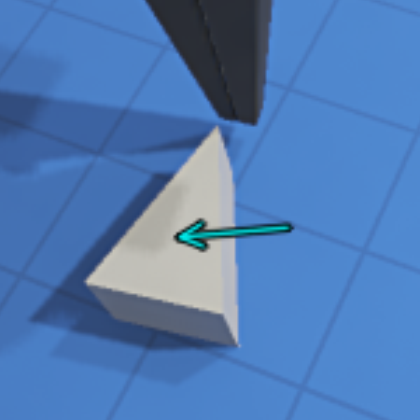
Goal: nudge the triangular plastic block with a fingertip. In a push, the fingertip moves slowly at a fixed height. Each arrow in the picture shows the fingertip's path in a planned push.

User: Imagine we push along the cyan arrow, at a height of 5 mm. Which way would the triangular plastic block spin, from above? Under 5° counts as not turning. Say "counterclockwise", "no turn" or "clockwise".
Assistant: counterclockwise
